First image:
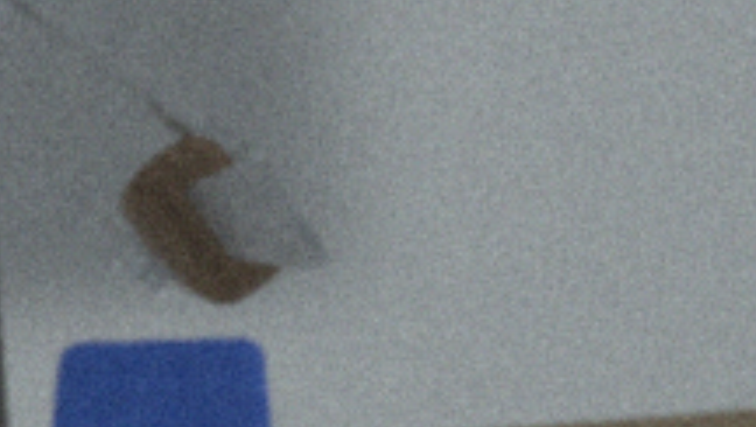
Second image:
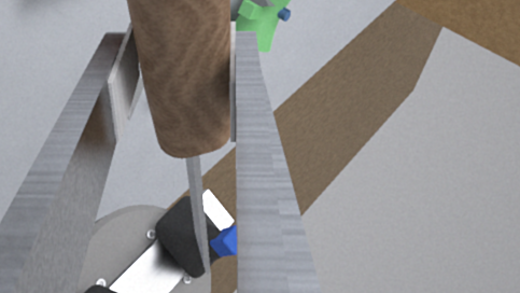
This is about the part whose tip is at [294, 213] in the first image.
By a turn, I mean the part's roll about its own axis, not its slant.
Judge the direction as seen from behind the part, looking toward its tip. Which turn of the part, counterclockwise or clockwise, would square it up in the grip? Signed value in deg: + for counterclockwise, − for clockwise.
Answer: -17

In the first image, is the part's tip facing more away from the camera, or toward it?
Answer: Toward
